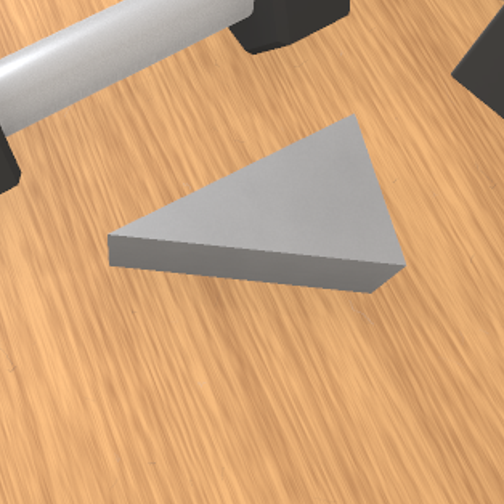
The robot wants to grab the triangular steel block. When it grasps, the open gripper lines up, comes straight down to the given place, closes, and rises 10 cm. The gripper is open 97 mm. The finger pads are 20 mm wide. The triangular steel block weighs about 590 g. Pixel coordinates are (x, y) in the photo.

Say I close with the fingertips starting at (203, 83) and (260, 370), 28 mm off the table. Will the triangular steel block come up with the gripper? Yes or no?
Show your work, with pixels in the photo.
Way in: clear.
The fingers overlap it by 5 mm from their tips.
Width at the pads: 29 mm
Once gripped, the pads press on it about 15° from head-on.
Weight: about 590 g
Center of mass: (279, 220), 18 mm horizontally from the middle of where it's gripped
The pads can hold that.
Answer: Yes
